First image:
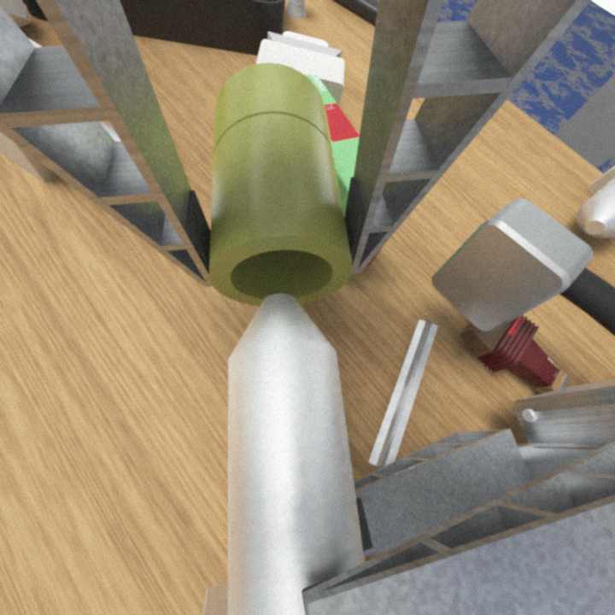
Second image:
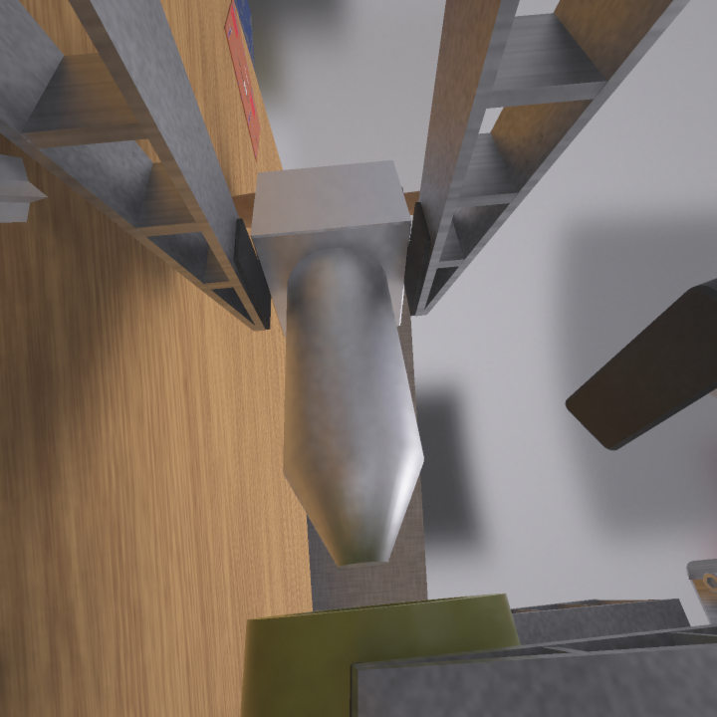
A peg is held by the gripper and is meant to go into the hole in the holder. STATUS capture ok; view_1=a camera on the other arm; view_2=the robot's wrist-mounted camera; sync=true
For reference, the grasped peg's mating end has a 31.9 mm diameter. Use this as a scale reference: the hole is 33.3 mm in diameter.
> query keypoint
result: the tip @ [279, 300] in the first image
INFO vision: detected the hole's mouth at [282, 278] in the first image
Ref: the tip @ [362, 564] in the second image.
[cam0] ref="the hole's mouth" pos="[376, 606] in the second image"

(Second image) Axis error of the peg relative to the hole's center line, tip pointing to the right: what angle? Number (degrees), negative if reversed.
0

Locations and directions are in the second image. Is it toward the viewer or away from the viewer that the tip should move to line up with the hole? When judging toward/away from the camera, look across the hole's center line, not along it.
Toward

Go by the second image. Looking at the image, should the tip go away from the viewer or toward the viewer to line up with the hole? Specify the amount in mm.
1.2 mm toward

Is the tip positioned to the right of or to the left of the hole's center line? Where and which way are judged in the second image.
Left

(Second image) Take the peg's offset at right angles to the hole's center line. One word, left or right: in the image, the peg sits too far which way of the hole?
left
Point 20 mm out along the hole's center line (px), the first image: [286, 337]
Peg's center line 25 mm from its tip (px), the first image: [284, 377]
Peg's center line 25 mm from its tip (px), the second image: [351, 444]
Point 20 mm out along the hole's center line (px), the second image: [364, 494]
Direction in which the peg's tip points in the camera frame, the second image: [0.09, 0.83, -0.56]
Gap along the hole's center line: 6.9 mm
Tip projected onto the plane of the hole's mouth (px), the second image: [366, 606]
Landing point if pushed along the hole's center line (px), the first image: [278, 281]
